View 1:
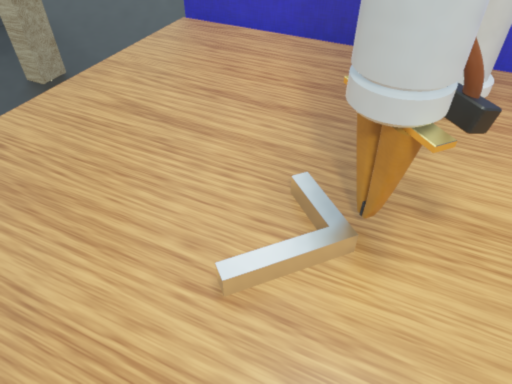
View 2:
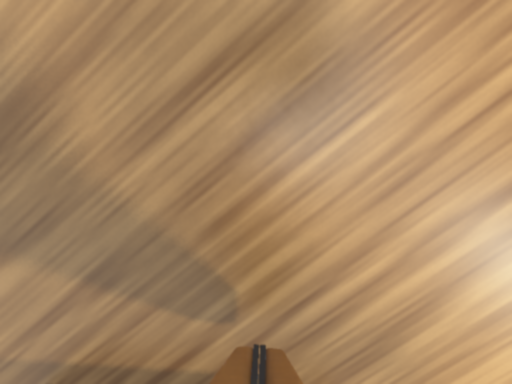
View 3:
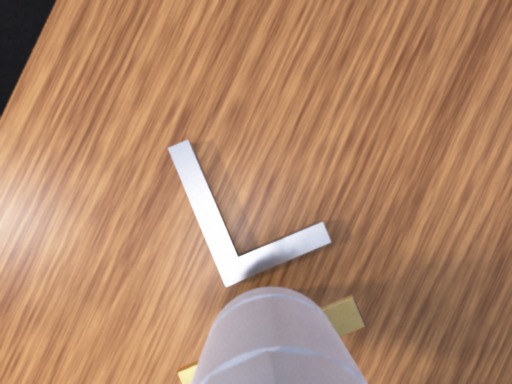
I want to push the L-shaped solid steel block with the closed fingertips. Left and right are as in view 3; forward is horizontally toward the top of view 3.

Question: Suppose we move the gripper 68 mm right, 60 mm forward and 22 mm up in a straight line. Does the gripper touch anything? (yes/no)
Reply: no
